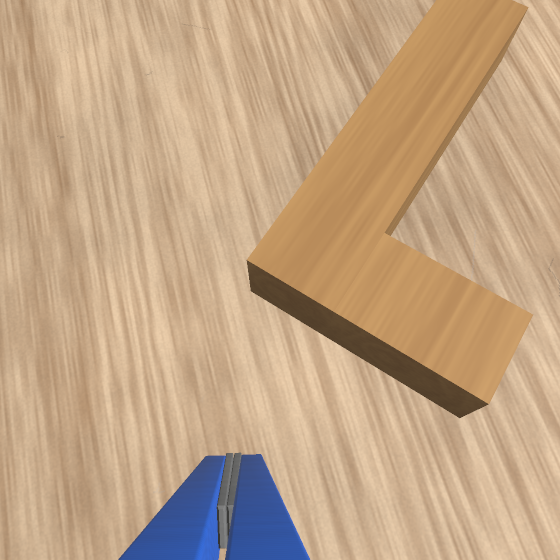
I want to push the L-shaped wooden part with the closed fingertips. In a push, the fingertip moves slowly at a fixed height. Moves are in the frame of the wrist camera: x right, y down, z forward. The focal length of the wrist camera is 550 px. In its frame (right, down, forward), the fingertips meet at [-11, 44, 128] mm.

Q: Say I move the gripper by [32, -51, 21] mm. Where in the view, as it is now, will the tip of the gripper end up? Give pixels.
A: [359, 254]

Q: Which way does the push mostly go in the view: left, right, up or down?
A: up

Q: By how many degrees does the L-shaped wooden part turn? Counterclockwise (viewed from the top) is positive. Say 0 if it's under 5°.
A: 0
